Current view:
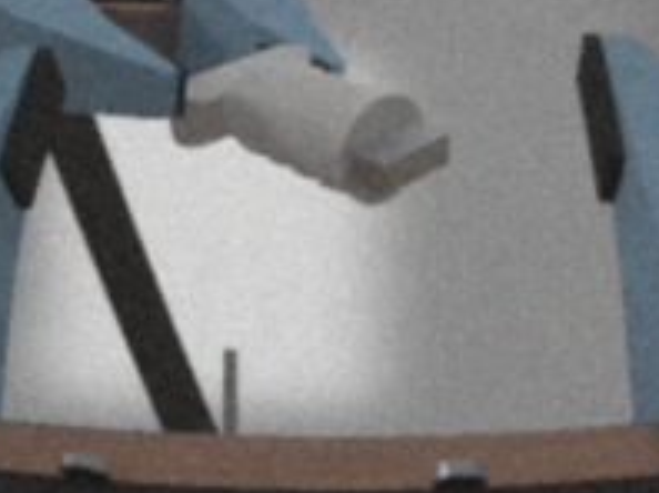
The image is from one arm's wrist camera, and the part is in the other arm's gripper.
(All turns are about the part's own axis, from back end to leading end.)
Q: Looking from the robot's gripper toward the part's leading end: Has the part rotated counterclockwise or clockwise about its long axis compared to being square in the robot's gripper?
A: clockwise
